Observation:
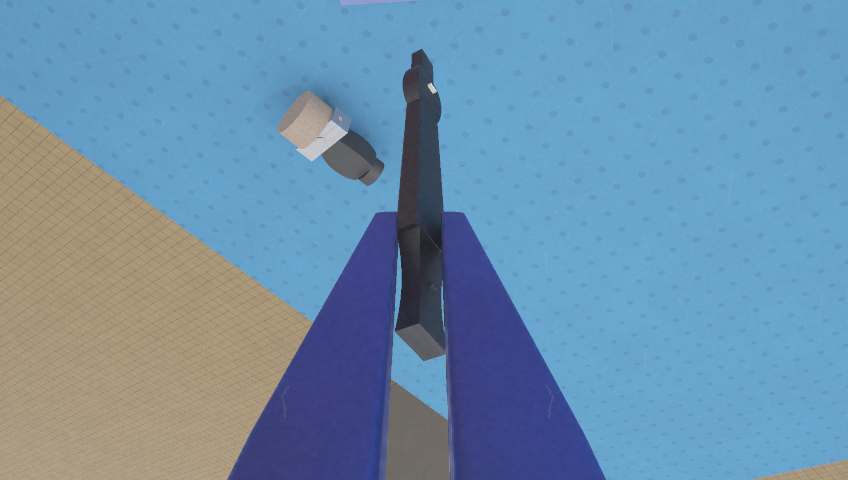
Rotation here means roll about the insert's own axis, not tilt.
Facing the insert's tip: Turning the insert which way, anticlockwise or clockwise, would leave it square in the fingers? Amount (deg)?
Anticlockwise, 29°
